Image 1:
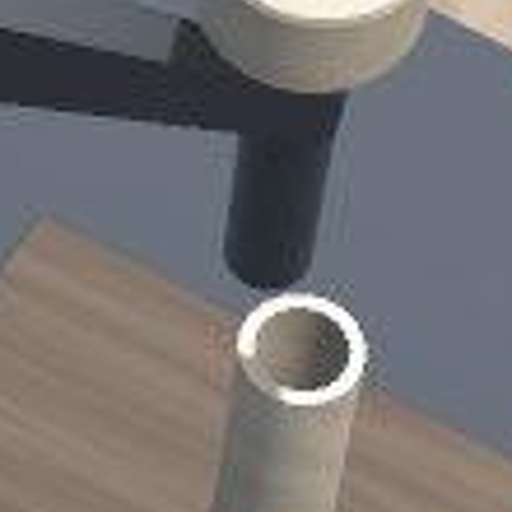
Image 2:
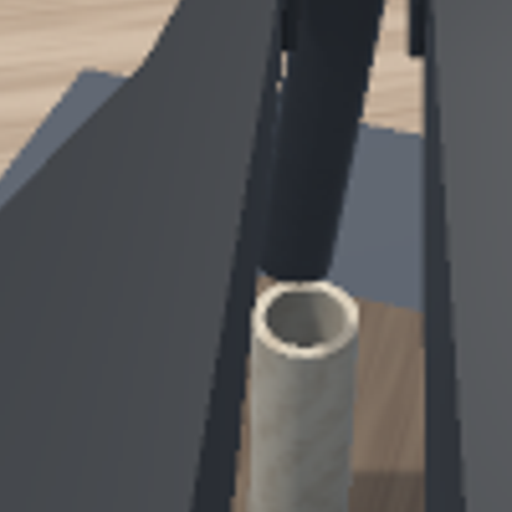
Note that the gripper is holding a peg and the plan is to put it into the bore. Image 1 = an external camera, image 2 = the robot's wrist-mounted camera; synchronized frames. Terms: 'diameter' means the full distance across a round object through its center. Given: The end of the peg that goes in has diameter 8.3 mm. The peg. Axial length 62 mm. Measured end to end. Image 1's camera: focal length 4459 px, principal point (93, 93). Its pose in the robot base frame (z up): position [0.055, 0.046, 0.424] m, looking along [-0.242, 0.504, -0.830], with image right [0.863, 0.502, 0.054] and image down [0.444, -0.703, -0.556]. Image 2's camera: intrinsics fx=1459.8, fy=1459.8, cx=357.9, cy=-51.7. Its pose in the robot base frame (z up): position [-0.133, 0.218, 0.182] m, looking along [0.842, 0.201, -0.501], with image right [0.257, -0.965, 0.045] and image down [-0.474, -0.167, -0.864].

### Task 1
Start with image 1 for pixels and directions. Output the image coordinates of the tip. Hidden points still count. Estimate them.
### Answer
(268, 249)
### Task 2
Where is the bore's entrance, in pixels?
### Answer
(301, 349)
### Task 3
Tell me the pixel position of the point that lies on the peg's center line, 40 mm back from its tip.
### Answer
(301, 46)
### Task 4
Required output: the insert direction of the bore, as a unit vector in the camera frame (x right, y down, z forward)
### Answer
[-0.05, 0.56, 0.83]
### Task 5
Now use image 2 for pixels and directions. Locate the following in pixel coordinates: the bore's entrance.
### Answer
(305, 317)
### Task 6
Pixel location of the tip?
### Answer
(292, 257)
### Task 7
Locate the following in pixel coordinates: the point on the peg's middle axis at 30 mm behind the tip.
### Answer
(338, 13)
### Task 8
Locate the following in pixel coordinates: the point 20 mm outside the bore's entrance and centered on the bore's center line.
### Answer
(311, 174)
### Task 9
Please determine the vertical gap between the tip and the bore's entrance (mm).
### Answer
13.0 mm
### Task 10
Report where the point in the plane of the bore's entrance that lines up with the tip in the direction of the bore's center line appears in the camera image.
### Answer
(290, 348)
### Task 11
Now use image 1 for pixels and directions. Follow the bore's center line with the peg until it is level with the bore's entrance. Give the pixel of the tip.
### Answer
(256, 322)
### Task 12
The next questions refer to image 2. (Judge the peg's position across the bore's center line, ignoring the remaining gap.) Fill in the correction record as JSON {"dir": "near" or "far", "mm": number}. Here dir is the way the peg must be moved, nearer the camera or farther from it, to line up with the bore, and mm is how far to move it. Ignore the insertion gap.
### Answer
{"dir": "far", "mm": 4.8}
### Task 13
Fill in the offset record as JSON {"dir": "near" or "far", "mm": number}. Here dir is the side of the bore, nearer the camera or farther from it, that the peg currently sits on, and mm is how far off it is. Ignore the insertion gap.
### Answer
{"dir": "near", "mm": 4.8}
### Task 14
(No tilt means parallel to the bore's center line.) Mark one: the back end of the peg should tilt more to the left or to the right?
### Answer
left
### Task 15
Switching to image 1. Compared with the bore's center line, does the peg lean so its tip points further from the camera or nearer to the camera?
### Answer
further
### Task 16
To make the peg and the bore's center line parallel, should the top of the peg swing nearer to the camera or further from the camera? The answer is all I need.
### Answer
further
